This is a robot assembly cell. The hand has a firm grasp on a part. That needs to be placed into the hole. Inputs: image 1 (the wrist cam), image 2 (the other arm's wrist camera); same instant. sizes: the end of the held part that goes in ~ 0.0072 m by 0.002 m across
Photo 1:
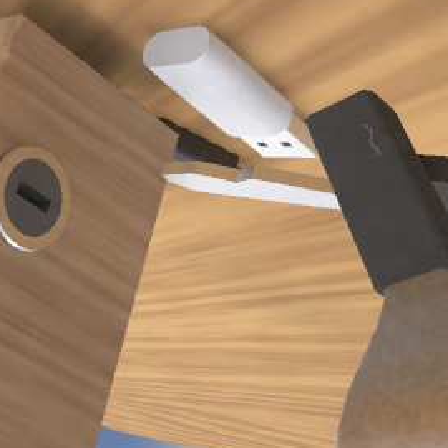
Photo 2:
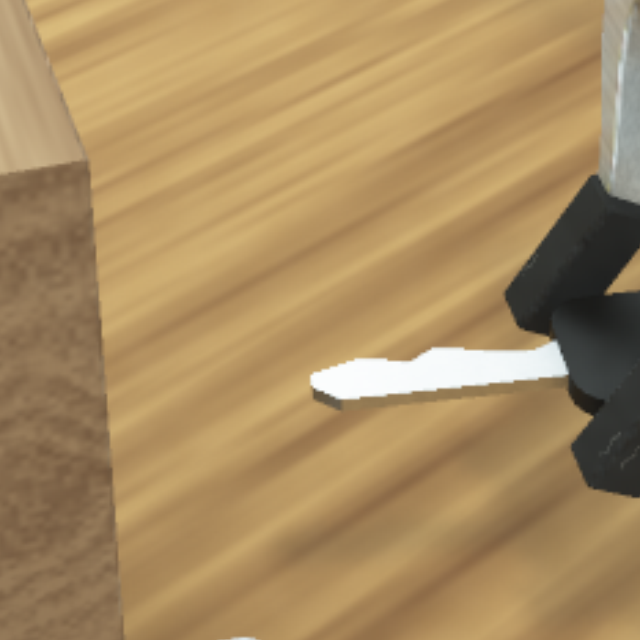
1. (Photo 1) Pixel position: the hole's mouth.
(33, 197)
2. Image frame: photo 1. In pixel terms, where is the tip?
(166, 172)
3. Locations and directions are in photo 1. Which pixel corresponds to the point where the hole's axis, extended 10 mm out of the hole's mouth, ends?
(73, 199)
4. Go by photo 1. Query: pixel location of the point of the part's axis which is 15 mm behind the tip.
(264, 183)
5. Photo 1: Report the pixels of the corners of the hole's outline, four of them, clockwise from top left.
(20, 180), (51, 200), (46, 213), (15, 193)
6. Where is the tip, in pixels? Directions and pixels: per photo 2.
(311, 387)
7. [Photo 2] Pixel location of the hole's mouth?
(74, 406)
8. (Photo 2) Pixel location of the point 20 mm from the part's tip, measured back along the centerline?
(478, 369)
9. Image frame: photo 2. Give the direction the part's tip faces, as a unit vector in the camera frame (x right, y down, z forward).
[-0.99, 0.10, -0.08]
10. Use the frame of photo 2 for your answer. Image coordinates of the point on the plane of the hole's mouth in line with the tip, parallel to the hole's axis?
(76, 434)
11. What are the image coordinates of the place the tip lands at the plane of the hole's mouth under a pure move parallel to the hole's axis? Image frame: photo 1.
(40, 170)
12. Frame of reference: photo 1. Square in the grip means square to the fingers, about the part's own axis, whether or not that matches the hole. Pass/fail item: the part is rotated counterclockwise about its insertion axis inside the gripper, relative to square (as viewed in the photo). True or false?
False
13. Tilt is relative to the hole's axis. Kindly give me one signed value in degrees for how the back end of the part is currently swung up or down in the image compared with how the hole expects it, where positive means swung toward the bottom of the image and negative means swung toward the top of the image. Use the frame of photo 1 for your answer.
+5°
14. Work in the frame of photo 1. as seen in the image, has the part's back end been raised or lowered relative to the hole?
it's been lowered.
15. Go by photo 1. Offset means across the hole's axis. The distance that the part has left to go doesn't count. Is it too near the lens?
No
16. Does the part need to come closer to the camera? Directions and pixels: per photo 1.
Yes.
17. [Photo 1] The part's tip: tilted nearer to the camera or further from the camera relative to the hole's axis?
nearer
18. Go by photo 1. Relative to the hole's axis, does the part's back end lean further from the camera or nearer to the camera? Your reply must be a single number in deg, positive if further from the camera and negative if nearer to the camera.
8
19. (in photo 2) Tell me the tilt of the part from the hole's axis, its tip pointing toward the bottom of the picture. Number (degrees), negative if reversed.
-5
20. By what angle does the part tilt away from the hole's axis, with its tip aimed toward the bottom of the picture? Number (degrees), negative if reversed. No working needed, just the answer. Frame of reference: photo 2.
-5
